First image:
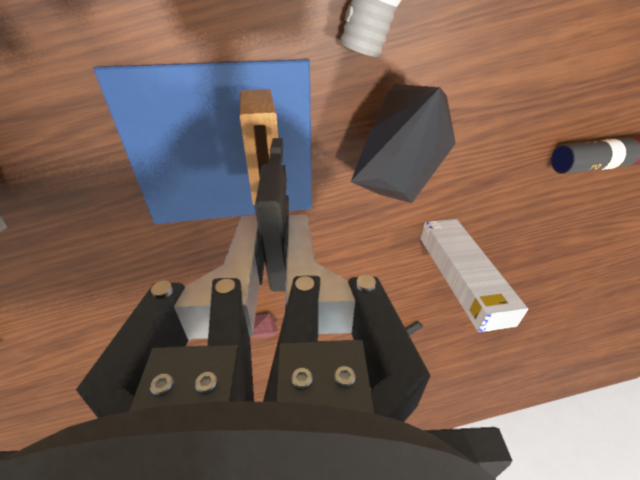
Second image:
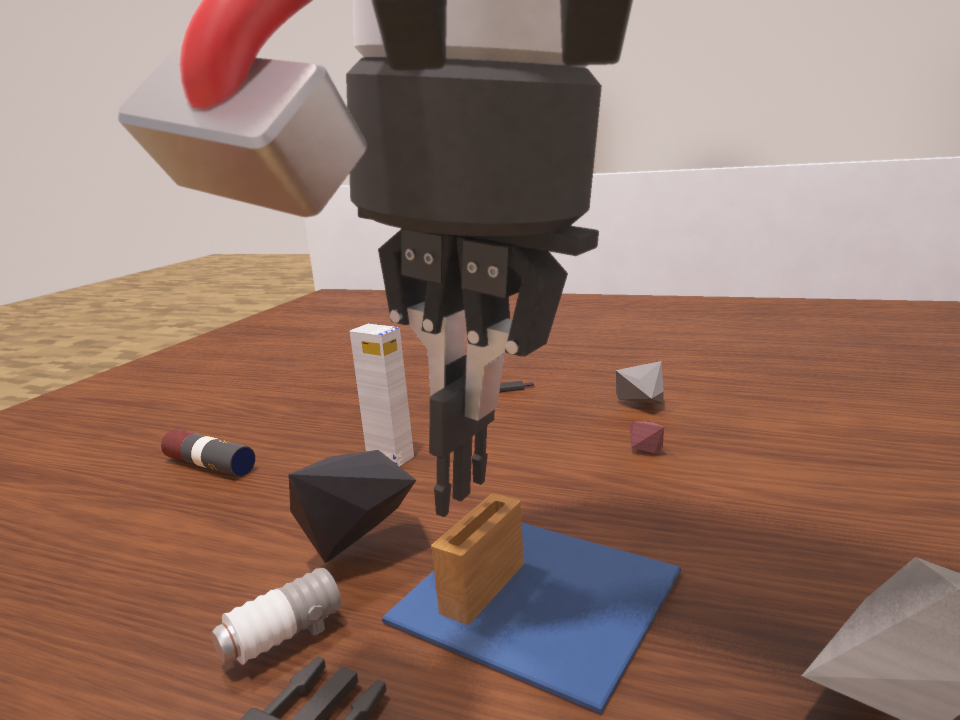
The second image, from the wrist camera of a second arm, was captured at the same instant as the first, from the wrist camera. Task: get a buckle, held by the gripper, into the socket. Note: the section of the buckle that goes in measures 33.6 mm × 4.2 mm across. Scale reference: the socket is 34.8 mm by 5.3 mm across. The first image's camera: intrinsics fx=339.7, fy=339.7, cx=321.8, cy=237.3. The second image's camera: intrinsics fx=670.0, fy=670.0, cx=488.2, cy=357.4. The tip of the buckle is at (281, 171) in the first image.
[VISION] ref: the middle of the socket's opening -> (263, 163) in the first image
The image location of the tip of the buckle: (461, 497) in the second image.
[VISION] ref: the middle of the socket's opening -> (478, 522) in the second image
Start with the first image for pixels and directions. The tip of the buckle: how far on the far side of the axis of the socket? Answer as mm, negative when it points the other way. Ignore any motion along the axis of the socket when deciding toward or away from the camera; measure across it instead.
0.0

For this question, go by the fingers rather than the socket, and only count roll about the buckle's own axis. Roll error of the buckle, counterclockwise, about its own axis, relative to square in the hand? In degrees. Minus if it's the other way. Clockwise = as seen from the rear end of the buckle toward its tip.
+2

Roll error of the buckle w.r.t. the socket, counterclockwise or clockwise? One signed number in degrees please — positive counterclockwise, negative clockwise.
+2

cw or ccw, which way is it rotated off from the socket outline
ccw

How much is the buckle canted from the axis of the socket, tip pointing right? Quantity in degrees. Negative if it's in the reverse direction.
+7

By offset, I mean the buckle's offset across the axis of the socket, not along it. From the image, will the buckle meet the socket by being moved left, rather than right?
Yes
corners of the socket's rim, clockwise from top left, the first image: (252, 125), (265, 124), (272, 195), (261, 196)
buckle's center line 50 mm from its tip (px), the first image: (274, 251)
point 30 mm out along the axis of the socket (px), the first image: (267, 200)
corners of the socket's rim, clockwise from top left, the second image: (447, 542), (495, 500), (506, 503), (458, 546)
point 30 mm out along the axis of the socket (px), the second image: (472, 453)
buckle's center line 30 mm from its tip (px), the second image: (463, 430)
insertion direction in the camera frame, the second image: [0.07, 0.95, 0.31]
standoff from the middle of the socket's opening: 9.7 mm
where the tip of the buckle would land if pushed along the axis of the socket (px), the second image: (463, 518)
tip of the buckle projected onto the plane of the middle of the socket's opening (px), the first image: (279, 161)

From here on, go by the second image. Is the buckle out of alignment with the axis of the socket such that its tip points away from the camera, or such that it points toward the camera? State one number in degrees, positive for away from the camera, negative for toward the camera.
+4

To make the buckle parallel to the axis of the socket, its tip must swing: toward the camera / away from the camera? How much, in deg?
toward, 4°
